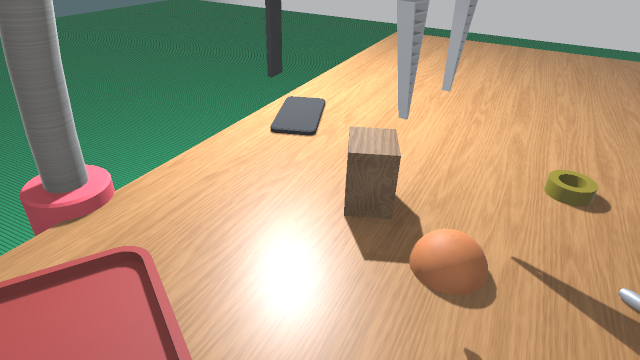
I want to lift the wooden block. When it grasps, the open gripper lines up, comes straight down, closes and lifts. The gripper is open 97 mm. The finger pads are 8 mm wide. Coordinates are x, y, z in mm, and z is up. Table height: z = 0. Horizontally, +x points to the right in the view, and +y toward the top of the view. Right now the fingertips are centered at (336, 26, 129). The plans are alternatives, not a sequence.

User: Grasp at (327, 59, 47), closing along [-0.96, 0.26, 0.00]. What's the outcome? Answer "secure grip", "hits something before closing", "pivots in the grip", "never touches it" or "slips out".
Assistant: hits something before closing

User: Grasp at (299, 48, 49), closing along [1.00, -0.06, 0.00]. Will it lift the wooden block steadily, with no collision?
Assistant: Yes

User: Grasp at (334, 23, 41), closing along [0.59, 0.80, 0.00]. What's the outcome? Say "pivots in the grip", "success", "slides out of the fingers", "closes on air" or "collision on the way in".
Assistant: closes on air

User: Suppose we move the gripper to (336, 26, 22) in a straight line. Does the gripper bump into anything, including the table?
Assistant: No.

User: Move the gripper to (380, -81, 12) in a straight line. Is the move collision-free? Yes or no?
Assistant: Yes

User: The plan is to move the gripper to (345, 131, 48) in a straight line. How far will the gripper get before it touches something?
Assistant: About 84 mm

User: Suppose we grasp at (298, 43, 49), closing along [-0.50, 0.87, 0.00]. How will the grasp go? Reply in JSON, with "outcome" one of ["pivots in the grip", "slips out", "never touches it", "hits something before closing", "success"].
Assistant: {"outcome": "success"}

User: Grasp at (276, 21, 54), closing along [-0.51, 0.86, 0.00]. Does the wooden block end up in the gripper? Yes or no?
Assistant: No

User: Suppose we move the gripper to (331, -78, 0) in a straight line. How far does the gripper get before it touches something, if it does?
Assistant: About 149 mm

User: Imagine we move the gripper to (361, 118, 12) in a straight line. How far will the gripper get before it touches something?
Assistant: About 65 mm

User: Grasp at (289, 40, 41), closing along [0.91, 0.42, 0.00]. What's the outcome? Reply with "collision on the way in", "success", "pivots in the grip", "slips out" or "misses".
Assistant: success

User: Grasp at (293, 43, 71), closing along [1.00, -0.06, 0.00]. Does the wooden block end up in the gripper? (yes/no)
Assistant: yes
